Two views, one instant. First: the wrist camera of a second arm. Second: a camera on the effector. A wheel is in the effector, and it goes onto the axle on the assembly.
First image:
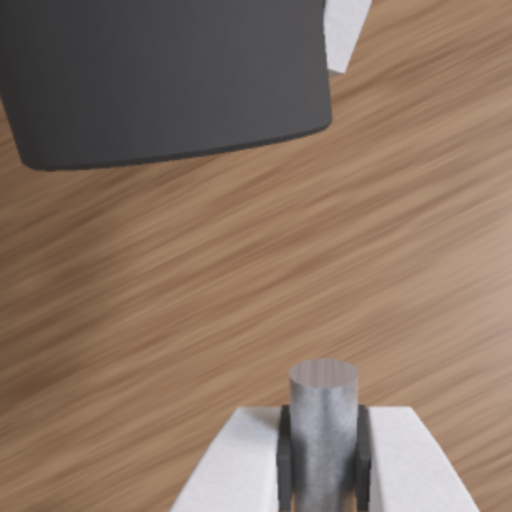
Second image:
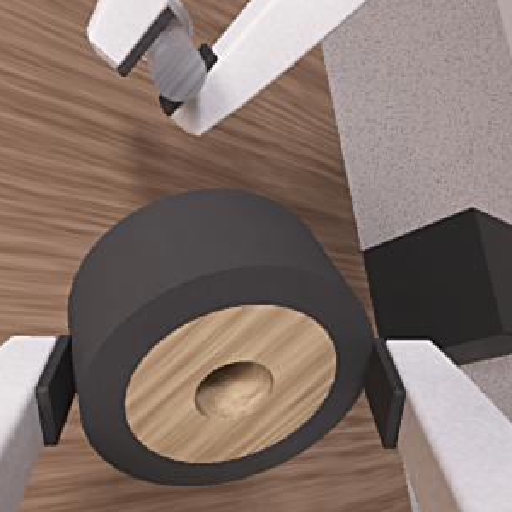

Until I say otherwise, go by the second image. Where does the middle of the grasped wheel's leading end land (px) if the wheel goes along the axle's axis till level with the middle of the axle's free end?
(181, 231)

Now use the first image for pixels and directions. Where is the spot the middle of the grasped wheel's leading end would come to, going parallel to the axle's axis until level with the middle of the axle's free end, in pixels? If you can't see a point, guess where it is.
(201, 315)

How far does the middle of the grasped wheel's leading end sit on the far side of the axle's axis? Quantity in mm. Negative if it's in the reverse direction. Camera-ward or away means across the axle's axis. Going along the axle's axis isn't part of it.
25.0

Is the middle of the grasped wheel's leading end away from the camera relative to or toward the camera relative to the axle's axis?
Away

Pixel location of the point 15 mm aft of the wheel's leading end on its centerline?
(159, 25)

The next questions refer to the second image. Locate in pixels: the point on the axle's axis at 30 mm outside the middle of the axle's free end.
(205, 134)

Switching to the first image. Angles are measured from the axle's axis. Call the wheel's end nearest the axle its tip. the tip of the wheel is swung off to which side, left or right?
right

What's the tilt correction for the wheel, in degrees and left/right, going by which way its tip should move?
6° left

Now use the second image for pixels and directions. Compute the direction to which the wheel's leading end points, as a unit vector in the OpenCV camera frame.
[-0.27, -0.64, 0.72]

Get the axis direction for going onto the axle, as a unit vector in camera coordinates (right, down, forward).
[-0.19, -0.60, 0.78]

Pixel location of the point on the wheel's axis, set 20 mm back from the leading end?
(232, 386)

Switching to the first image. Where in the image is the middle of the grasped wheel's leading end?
(183, 144)

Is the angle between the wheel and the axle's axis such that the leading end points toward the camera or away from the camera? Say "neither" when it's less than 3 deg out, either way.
neither

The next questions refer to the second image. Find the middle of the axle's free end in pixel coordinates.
(179, 74)

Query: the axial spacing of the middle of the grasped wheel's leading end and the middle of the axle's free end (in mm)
26.6 mm

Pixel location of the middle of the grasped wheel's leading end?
(200, 304)

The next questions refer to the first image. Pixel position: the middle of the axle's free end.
(323, 372)

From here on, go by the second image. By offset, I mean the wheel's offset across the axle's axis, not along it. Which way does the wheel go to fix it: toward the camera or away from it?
Toward the camera, 29.4 mm.

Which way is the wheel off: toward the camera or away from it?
Away from the camera, 29.4 mm.
